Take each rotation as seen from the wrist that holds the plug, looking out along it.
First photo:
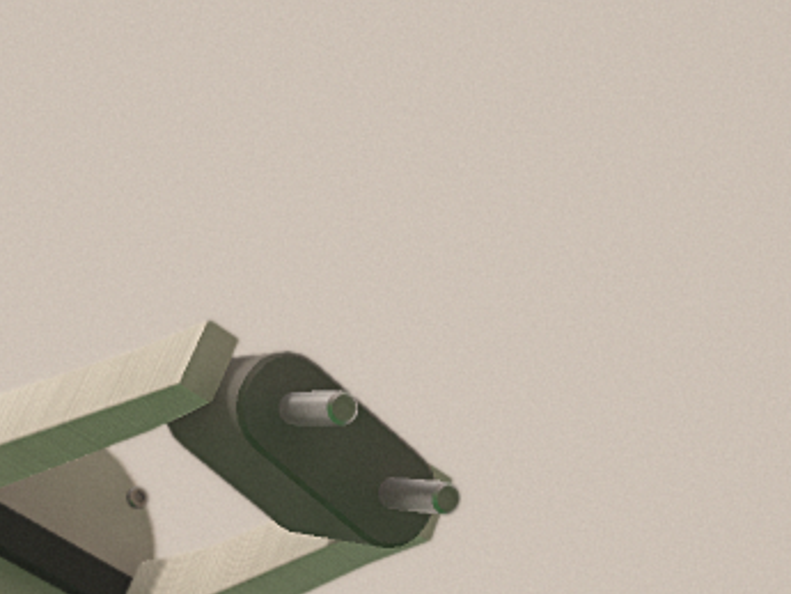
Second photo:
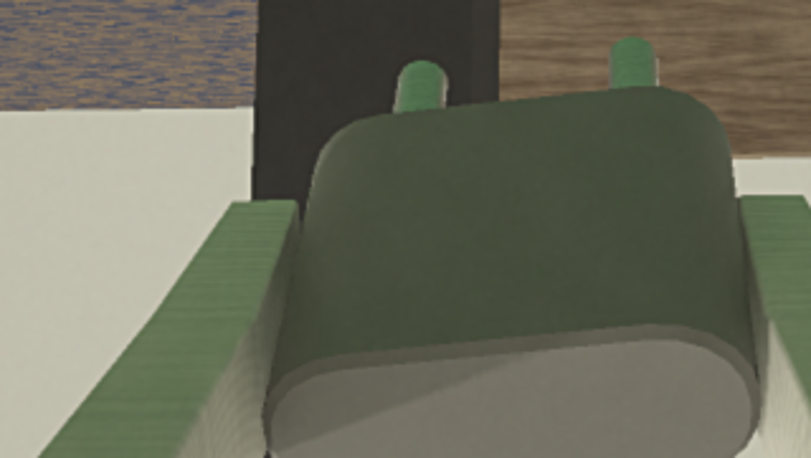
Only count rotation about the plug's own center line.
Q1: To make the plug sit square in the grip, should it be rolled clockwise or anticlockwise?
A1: clockwise
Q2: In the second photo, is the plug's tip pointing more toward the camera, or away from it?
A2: away
